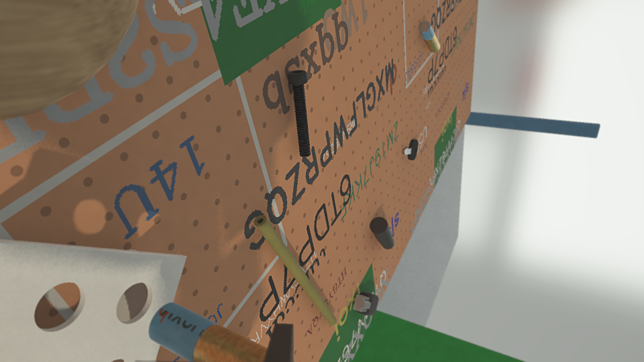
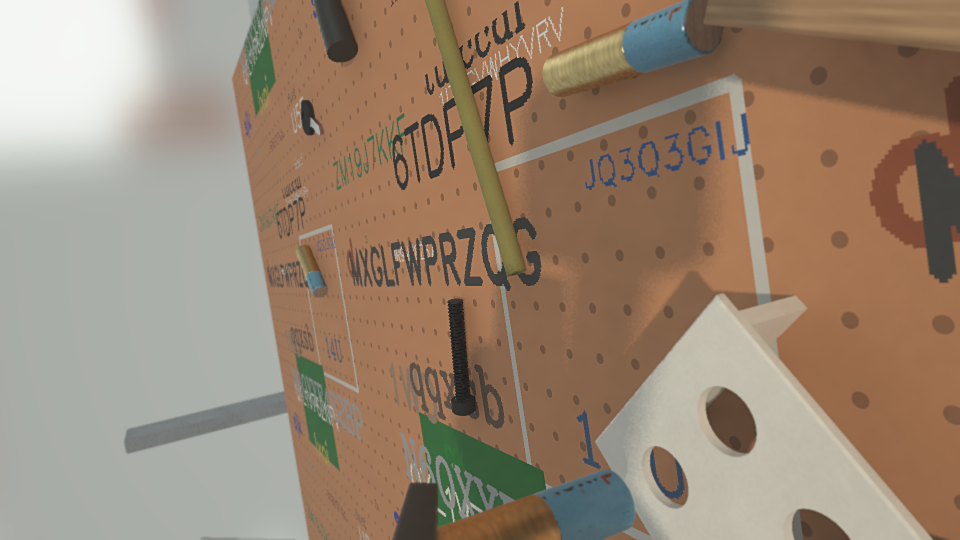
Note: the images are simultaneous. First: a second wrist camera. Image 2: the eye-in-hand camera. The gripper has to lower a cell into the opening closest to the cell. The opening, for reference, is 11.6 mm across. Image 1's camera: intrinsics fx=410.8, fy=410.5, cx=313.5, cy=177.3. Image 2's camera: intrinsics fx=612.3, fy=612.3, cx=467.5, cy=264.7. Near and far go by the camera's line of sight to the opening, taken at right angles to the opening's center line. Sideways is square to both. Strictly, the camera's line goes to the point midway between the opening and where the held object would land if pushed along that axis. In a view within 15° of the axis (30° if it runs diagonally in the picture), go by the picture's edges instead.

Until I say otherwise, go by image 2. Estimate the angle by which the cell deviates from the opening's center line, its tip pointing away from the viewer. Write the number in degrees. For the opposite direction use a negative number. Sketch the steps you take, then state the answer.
If it were straight, the cell would be seen about 57° from end-on
It's seen about 55° from end-on
Its rear end leans 57 - 55 = 2° toward the viewer, so its tip points away from the viewer
Answer: 2
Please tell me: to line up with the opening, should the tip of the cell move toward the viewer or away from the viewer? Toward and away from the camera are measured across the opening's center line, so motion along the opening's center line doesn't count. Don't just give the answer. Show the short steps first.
Image 2: tip at [615, 498], opening at [664, 477]
Image 1: tip at [164, 321], opening at [135, 303]
Let g be the gap along the axis, d the offset away from image 2's camera, and s the offset downward in image 2
s ≈ 0.2 mm
In image 2 it looks 9.3 mm out along the axis: 0.79 g + 0.61 d = 9.3
In image 1 it looks 0.9 mm across the axis (down is positive): -0.99 d + 0.17 s = 0.9
Solving: g = 12.4 mm, d = -0.9 mm
Answer: Away
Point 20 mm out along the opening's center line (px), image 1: [186, 327]
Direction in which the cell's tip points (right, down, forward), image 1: [-0.86, -0.21, 0.46]
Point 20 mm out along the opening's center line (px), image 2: [579, 512]
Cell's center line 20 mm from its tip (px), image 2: [520, 535]
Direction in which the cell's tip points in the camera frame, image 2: [0.88, -0.12, 0.46]
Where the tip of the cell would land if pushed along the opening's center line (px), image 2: [667, 476]
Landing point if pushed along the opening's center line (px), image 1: [133, 306]
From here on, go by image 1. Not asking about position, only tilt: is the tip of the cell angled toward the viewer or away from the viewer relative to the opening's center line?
Toward
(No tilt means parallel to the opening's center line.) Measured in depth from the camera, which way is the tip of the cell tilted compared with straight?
Toward the camera
